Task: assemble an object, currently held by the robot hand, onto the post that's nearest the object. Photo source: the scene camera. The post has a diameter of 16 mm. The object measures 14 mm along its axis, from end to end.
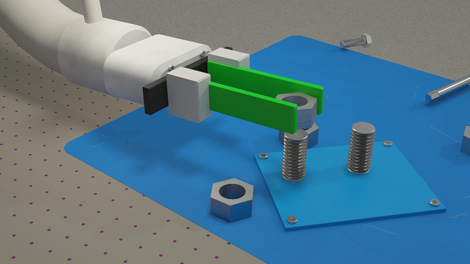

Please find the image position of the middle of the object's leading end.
(294, 120)
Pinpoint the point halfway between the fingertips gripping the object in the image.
(309, 110)
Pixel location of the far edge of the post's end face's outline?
(296, 128)
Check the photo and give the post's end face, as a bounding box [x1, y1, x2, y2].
[284, 128, 307, 139]
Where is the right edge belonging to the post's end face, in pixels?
(307, 134)
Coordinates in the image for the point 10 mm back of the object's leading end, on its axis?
(294, 106)
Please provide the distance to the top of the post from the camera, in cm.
41.6 cm
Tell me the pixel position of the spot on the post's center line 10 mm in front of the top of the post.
(296, 120)
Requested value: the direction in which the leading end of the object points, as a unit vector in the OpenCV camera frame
[0.02, 0.89, 0.46]
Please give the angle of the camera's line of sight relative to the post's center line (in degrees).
60.1 degrees
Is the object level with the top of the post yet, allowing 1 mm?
no
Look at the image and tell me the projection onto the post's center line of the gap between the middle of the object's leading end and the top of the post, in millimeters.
11.1 mm
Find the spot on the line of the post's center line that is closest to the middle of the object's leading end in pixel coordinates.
(297, 118)
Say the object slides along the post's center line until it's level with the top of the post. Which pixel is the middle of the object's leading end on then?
(293, 135)
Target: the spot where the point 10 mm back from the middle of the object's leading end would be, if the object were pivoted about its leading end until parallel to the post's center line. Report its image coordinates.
(295, 106)
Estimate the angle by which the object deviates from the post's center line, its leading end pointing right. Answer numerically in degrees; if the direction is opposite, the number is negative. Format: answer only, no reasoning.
2.2
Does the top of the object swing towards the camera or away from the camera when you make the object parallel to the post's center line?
towards
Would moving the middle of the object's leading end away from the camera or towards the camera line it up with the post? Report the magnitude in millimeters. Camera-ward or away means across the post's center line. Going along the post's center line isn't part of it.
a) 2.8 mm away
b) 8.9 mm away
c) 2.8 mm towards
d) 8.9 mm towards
a
